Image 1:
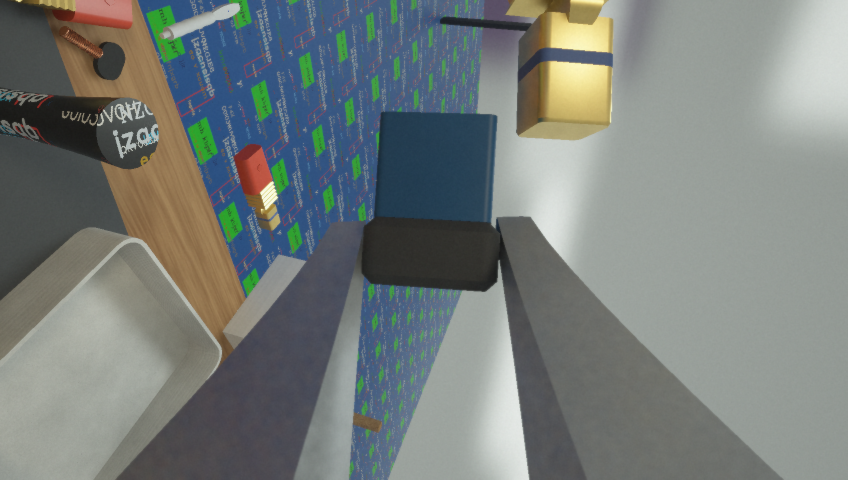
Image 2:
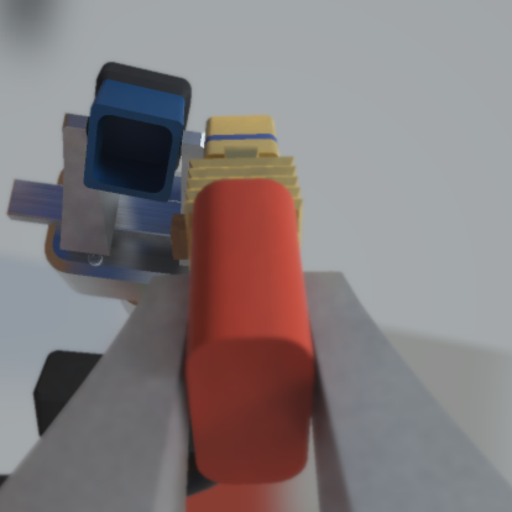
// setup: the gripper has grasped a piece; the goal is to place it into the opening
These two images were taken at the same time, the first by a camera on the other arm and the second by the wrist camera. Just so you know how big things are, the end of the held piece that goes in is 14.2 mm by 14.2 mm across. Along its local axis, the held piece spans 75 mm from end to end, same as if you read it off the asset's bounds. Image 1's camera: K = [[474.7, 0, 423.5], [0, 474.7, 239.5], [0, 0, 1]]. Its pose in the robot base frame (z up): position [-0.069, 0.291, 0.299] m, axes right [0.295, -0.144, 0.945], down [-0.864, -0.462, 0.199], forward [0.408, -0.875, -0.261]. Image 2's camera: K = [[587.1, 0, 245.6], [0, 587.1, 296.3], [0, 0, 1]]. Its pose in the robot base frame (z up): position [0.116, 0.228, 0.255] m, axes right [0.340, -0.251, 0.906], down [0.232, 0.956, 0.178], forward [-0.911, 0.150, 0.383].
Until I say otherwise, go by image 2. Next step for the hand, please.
Swing the piece's back end 2 deg right, pivoting on its leading end. Twist it 15 deg clockwise, as seen from its back end. Shift the piece 23.1 mm left and 4.8 mm to the far side. Then push it straight in.
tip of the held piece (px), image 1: (560, 131)
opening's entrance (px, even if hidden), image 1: (442, 128)
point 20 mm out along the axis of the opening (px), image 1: (449, 21)
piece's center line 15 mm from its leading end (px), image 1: (563, 54)
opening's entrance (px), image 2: (132, 155)
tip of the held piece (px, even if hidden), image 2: (240, 146)
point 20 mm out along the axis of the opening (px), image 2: (122, 196)
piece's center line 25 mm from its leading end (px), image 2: (242, 203)
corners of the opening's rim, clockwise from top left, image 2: (98, 112), (174, 128), (162, 195), (91, 181)
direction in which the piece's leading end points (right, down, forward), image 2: [-0.02, -0.61, 0.79]
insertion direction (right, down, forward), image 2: [-0.06, -0.59, 0.81]
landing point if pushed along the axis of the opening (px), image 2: (239, 142)
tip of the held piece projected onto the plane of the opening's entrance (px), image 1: (560, 143)
